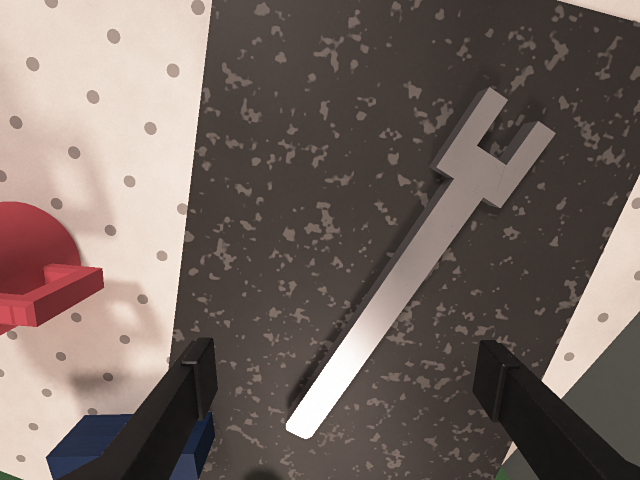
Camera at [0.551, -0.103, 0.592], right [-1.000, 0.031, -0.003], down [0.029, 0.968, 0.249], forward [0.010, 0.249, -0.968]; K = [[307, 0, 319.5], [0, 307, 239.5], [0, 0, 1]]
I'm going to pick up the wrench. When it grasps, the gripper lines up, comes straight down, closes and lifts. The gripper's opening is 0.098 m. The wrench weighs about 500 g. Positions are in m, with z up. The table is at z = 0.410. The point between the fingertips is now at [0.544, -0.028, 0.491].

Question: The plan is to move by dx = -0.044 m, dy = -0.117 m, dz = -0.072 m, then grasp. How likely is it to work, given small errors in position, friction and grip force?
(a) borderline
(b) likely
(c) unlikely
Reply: c

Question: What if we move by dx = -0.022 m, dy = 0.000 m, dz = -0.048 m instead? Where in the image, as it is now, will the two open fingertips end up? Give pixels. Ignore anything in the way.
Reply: [288, 304] and [473, 306]

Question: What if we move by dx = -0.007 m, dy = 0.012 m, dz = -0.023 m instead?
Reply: [249, 353] and [463, 355]
